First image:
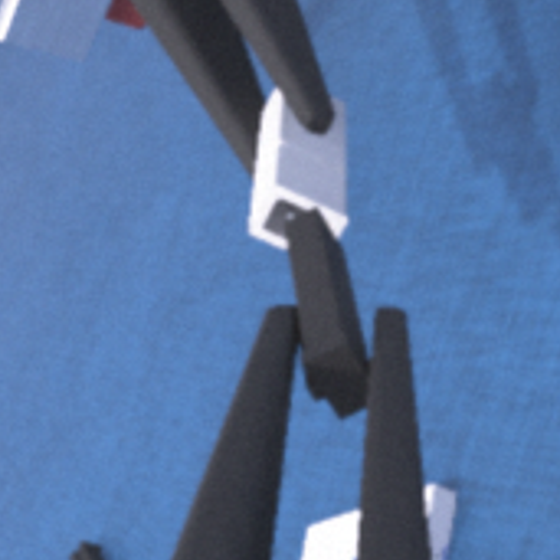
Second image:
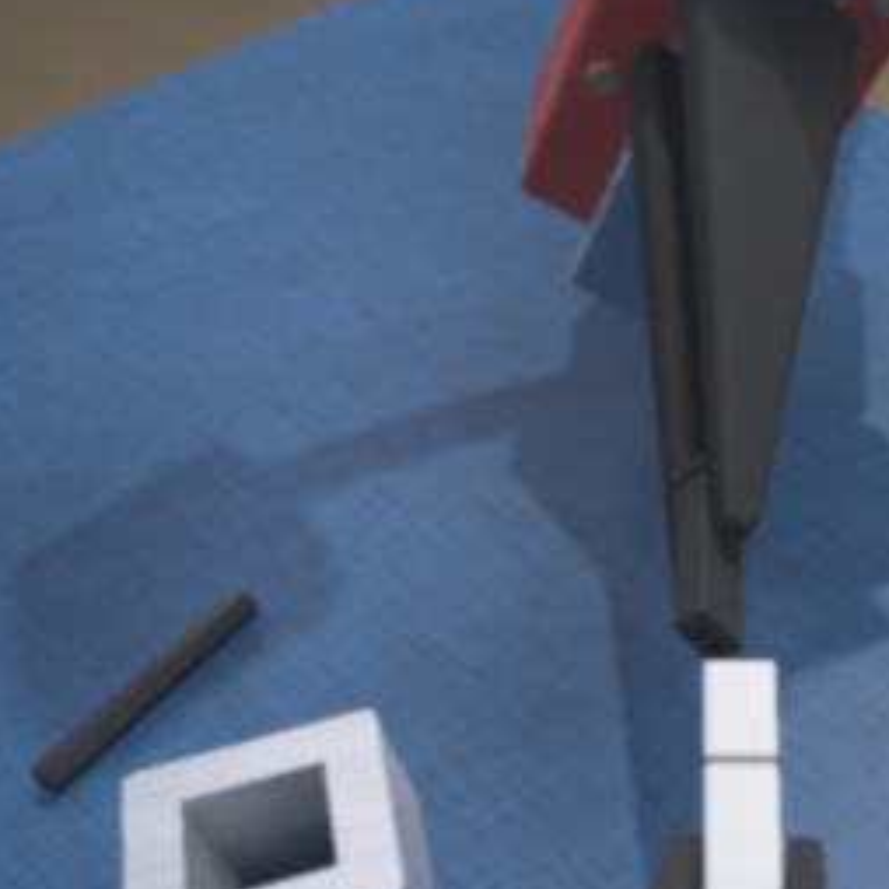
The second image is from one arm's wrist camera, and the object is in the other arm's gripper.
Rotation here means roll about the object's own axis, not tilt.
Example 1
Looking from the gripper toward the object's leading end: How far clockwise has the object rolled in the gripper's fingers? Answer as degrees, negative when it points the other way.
-24.8
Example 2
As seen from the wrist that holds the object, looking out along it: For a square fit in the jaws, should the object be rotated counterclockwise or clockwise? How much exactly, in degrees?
clockwise, 24.8°
